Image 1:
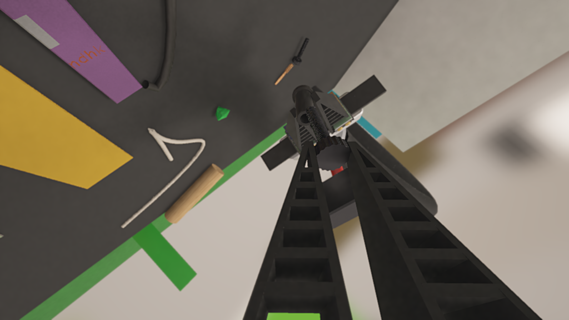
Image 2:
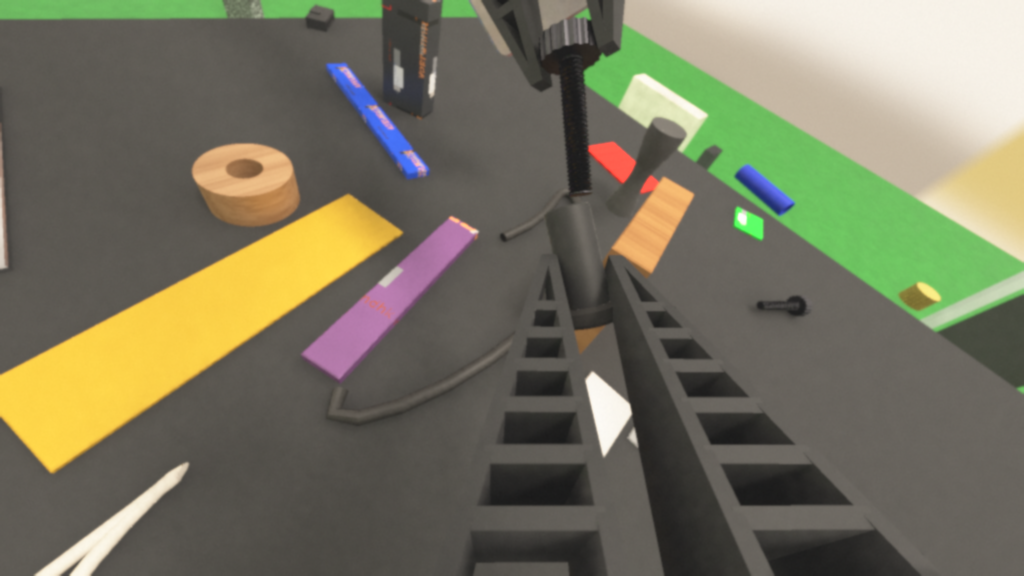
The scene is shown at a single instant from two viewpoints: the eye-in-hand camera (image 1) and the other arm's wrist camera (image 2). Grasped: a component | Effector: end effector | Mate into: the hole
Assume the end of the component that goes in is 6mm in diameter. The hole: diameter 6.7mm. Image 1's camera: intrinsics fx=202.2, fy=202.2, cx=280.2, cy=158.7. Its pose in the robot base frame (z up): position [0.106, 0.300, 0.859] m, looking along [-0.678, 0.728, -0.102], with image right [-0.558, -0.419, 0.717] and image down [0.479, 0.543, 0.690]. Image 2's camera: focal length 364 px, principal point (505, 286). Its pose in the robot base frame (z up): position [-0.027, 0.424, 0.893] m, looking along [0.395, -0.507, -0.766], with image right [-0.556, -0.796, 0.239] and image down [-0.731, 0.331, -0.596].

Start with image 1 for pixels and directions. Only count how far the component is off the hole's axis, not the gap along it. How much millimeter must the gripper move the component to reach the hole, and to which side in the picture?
3.2 mm to the left
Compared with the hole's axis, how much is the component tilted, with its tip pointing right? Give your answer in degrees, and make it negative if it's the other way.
-8
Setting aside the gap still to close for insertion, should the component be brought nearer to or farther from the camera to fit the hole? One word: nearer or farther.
farther
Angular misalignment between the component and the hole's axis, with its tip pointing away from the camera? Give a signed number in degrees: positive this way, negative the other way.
1
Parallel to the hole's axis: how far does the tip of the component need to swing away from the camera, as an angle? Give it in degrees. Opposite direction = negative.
-1
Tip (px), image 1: (310, 110)
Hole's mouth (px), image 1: (306, 118)
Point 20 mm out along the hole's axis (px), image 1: (309, 142)
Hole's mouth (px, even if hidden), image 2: (566, 208)
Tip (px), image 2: (580, 194)
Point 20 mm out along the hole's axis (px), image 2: (546, 122)
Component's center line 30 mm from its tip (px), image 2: (571, 66)
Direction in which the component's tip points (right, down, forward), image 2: [0.09, 0.99, 0.09]
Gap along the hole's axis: 0.0029 m
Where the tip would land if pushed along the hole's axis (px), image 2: (583, 206)
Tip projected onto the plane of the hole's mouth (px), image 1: (310, 107)
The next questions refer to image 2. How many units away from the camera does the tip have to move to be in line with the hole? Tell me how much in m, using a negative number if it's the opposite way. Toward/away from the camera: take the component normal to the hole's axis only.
-0.0058
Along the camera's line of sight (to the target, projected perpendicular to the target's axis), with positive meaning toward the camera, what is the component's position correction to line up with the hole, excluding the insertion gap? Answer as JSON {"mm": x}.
{"mm": 5.8}
